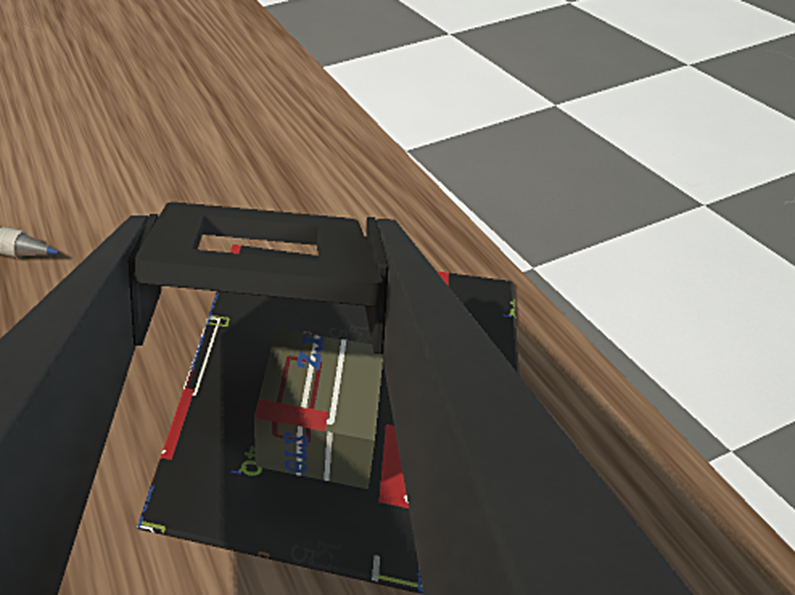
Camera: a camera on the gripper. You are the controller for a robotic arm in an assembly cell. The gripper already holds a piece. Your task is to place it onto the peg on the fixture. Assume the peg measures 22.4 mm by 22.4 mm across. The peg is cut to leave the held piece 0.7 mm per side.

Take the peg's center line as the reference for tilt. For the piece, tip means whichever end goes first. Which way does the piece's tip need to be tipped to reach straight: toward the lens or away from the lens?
Away from the lens, by 26°.

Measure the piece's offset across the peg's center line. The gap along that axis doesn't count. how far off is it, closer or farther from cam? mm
farther, 12.7 mm

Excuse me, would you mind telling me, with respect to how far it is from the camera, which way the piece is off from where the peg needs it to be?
Too far from the camera

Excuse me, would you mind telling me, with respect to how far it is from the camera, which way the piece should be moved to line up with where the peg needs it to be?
Nearer the camera

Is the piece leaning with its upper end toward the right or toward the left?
Its upper end is leaning toward the right.

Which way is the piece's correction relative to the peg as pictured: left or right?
Right

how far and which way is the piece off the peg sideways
12.7 mm left

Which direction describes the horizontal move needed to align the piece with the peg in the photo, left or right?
Right
